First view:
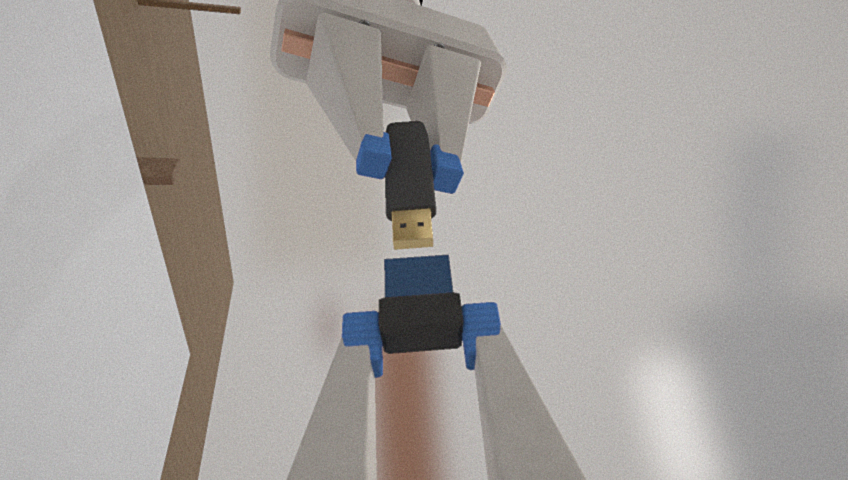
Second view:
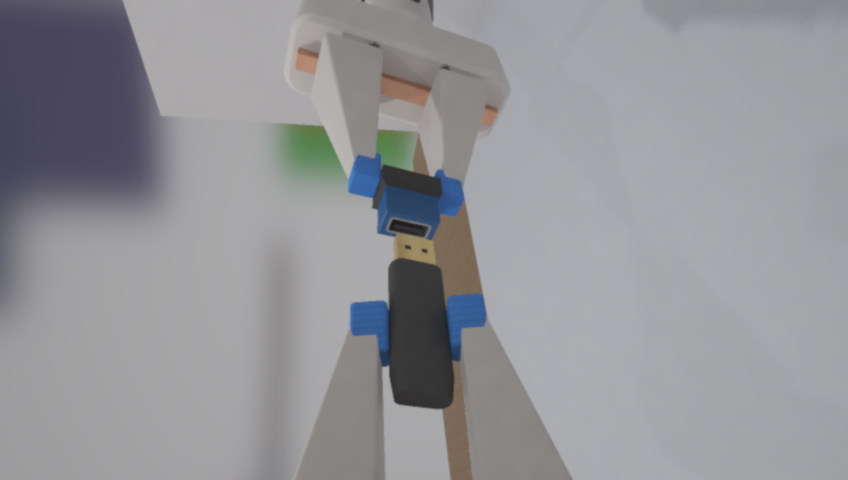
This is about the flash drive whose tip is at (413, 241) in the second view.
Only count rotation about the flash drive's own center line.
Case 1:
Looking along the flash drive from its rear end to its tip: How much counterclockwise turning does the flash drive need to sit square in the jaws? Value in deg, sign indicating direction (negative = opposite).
+21.9

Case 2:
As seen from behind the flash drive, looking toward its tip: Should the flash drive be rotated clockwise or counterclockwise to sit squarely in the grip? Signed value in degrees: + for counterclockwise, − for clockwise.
+21.9

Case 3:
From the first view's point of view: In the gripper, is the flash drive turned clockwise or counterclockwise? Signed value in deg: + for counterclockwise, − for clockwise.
+21.9
